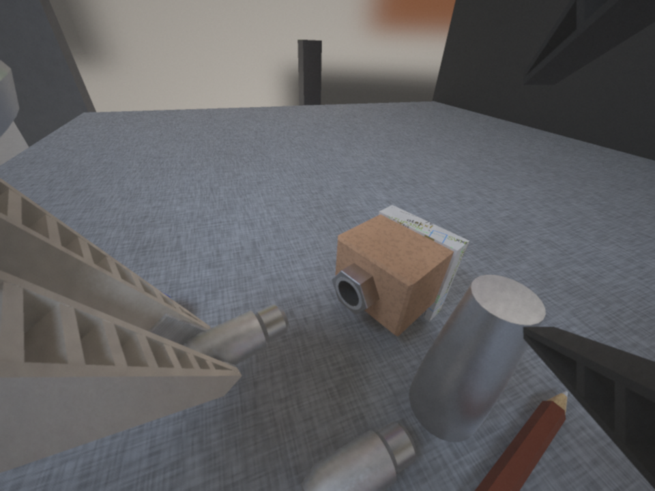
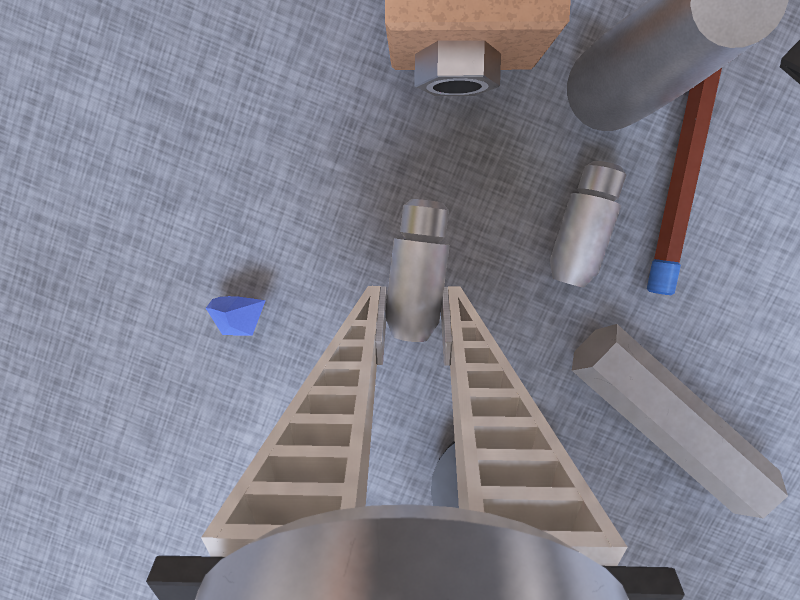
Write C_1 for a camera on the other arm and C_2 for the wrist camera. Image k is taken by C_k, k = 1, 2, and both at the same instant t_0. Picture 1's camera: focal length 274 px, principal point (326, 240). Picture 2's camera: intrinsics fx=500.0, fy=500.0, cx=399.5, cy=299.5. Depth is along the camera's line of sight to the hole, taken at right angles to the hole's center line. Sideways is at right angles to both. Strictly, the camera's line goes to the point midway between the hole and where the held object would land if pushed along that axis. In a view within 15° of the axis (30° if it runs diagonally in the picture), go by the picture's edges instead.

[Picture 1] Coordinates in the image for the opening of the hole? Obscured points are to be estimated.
(348, 293)
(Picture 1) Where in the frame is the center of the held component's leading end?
(283, 316)
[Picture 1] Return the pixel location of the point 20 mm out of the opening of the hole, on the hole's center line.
(321, 311)
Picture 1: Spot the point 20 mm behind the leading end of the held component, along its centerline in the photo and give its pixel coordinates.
(245, 335)
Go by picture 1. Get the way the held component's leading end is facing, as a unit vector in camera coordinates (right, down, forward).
[0.82, -0.30, 0.49]
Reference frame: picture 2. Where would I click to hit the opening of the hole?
(457, 87)
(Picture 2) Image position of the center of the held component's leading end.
(427, 201)
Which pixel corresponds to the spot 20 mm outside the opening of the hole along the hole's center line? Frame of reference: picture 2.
(455, 148)
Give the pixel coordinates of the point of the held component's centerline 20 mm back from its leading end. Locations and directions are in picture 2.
(419, 258)
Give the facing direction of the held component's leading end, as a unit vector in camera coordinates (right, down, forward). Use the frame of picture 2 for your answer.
[0.12, -0.98, -0.14]
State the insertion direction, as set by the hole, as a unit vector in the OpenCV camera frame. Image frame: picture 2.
[0.00, -0.99, -0.15]
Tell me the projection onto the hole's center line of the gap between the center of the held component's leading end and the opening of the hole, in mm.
38
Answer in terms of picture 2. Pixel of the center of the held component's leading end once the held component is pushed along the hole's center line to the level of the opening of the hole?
(428, 86)
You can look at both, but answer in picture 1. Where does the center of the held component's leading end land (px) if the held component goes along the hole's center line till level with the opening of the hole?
(336, 283)
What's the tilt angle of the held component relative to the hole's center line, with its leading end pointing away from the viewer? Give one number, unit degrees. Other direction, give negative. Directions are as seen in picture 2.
1
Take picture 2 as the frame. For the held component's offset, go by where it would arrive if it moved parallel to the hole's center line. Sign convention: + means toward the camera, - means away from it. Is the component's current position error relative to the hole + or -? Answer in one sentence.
The error is +.
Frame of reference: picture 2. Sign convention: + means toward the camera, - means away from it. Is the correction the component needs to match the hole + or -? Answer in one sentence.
The correction is -.
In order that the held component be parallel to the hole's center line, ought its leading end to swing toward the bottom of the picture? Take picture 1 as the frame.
No
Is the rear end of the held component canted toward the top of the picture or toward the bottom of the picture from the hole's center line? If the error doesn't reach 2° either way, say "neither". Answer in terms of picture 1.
Up
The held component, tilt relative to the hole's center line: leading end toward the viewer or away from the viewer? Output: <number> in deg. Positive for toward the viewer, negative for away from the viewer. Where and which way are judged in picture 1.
3
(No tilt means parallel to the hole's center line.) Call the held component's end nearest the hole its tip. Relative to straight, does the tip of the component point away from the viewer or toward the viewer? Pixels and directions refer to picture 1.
toward
